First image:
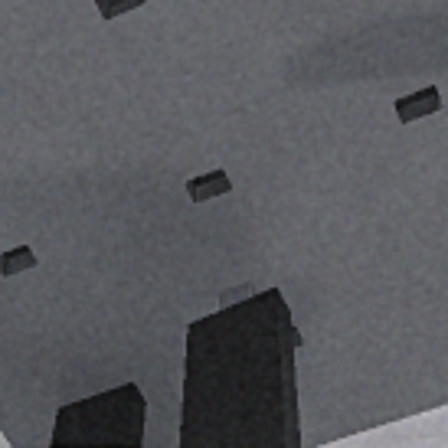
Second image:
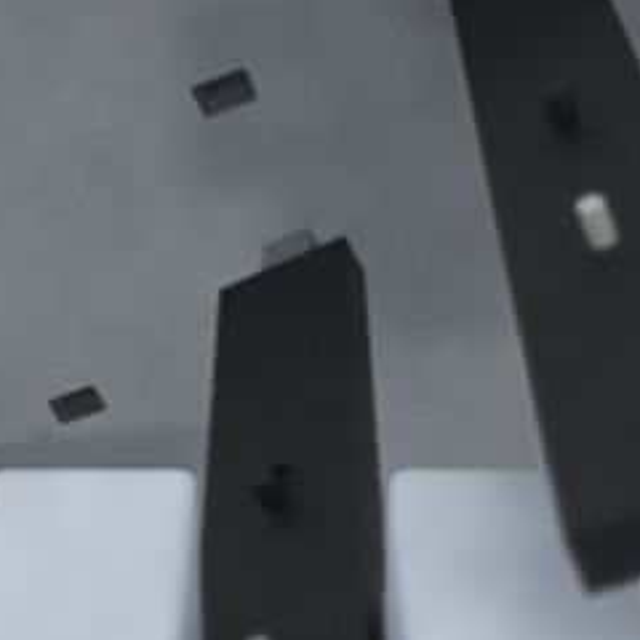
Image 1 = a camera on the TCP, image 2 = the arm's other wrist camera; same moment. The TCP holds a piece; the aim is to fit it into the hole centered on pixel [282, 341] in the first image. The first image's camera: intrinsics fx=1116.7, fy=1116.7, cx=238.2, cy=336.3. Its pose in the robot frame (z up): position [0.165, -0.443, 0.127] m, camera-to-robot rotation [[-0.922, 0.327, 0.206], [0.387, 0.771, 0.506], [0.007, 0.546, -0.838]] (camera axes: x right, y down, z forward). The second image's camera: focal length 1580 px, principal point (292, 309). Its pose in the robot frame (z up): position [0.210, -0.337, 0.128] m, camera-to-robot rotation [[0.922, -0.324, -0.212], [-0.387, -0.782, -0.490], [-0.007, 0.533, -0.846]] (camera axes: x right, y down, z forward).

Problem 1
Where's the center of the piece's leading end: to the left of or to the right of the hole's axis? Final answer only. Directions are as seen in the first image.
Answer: Left
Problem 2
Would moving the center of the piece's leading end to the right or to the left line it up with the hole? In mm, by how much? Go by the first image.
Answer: 4 mm right
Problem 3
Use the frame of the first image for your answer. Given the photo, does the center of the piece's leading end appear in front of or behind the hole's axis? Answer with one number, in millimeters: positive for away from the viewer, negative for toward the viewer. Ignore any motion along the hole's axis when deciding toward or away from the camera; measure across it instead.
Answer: -10
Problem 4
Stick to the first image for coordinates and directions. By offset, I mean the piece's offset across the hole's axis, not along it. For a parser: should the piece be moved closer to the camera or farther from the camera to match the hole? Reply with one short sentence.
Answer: It should be moved farther from the camera.
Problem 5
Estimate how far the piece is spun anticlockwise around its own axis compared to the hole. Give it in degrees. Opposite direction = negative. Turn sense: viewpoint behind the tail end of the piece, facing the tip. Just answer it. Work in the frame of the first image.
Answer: 4
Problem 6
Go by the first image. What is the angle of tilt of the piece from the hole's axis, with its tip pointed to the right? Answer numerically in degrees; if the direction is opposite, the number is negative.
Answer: 0
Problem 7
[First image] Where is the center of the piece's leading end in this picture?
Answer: (239, 294)
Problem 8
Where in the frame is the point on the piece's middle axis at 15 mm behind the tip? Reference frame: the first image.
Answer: (239, 379)
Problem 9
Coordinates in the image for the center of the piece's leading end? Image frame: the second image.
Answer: (291, 247)
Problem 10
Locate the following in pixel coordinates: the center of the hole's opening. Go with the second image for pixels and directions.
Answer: (224, 93)
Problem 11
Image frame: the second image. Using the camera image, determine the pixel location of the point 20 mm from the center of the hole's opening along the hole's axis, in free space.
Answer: (210, 230)
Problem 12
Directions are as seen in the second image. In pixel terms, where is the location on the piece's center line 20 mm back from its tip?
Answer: (291, 413)
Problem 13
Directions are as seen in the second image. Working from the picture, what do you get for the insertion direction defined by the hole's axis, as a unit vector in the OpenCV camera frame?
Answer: [0.01, -0.53, 0.85]
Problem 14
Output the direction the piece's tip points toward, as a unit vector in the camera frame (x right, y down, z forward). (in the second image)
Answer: [0.00, -0.54, 0.84]
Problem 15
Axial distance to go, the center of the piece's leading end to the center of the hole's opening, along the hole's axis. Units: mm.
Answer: 6 mm
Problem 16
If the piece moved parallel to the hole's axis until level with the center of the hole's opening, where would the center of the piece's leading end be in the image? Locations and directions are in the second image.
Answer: (292, 209)
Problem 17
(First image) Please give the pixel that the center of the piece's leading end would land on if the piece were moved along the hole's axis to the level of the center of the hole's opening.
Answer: (238, 267)
